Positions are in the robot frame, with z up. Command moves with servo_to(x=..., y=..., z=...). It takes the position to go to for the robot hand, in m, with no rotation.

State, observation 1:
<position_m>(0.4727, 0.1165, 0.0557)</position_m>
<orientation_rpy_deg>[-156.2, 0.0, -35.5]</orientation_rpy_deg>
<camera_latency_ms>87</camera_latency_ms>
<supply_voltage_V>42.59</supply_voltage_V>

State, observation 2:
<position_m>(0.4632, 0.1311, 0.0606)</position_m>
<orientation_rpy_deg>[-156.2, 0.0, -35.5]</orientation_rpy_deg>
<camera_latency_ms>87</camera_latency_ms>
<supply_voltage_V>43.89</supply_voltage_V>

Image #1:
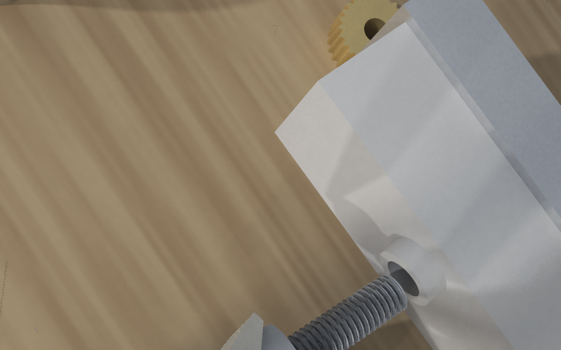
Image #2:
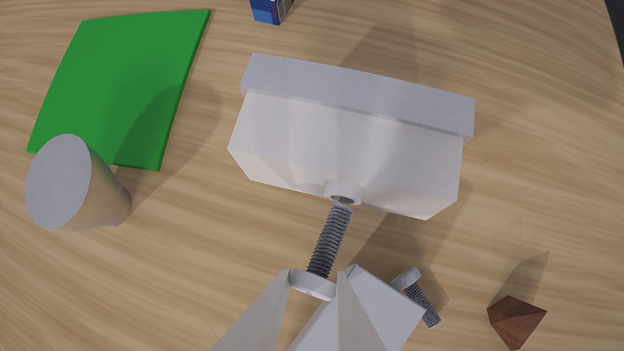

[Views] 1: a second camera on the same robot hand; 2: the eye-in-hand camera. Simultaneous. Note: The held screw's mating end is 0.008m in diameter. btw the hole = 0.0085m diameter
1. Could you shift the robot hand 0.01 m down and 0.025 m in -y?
servo_to(x=0.4632, y=0.1061, z=0.0506)
